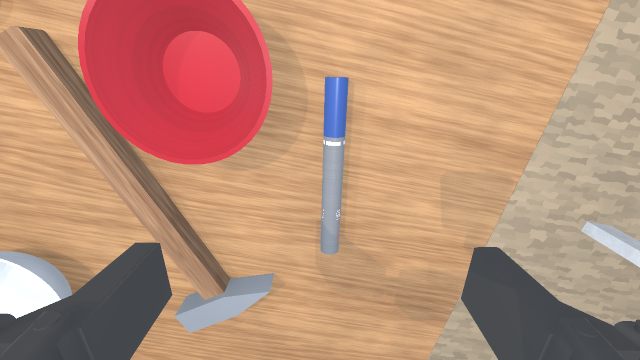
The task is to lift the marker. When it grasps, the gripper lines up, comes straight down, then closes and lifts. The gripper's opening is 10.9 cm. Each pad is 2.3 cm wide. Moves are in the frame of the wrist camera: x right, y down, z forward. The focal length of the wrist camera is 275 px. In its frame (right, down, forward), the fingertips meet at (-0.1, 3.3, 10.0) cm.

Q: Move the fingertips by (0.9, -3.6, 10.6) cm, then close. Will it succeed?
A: No.
